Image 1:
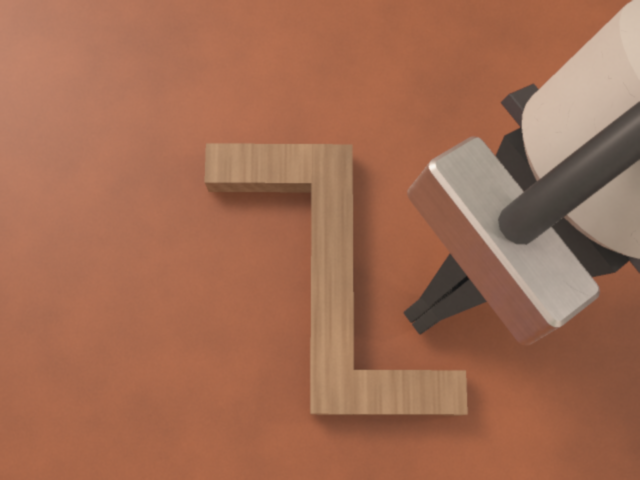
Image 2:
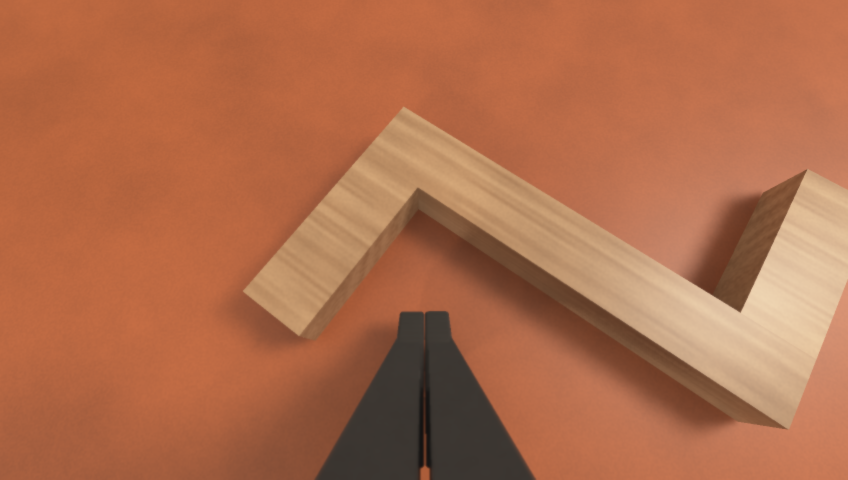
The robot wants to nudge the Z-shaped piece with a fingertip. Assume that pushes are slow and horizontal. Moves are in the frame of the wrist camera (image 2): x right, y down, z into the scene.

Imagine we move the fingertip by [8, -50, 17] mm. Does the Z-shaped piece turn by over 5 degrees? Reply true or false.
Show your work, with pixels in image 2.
The push goes from [424, 342] to [449, 173].
In image 2, it goes mostly up.
The center of mass is at [561, 255].
The push's line passes left of the center of mass.
Pushing up, left of the center of mass, turns it clockwise.
Answer: true
